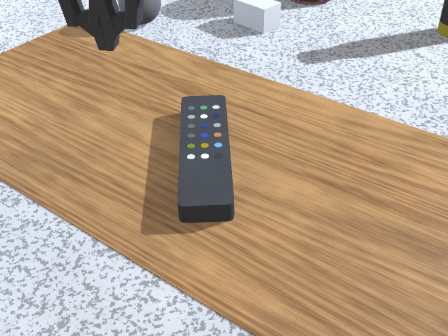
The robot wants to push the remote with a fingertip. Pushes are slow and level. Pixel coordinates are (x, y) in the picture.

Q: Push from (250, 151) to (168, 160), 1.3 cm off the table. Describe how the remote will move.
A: It slides, and turns clockwise by about 40° (seen from above).
